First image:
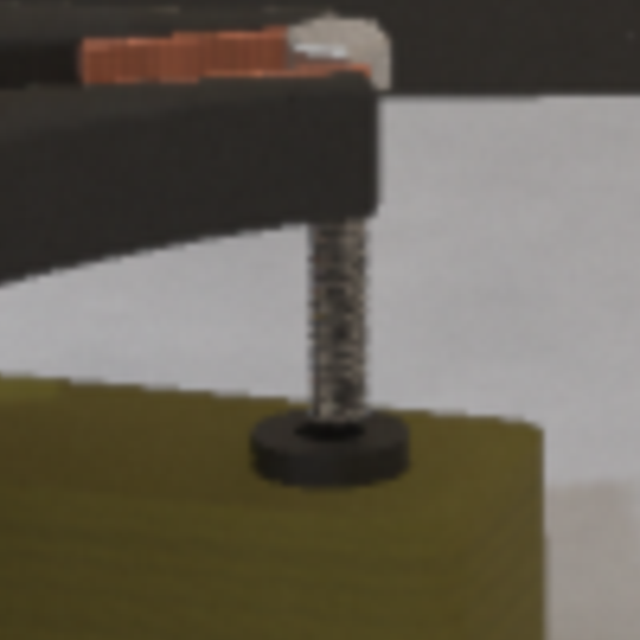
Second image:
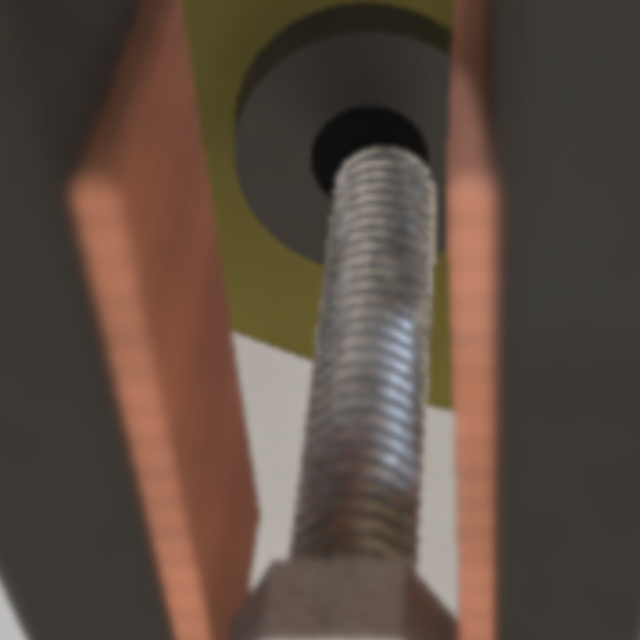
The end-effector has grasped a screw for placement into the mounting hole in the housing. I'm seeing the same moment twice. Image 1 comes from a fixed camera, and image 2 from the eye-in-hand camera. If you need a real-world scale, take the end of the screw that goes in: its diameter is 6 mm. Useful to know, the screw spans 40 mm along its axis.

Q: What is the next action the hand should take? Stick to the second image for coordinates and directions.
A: Tilt the screw's rear end 6° right, pivoting on its tip. Move the screw 0.8 mm left and 1.0 mm toward the camera. Then guide it straight in.
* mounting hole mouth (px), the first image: (330, 430)
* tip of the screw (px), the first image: (338, 413)
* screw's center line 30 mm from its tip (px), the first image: (337, 129)
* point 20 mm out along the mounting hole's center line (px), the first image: (326, 235)
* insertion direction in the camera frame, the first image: [0.03, 0.97, 0.24]
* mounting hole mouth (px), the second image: (370, 160)
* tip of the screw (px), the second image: (386, 188)
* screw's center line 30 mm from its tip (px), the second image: (354, 553)
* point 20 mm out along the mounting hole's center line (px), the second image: (390, 375)
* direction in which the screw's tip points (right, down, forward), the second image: [0.00, -0.74, 0.68]
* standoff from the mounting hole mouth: 1.5 mm
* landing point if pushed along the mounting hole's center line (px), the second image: (384, 174)
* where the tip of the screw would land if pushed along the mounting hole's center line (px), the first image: (338, 427)
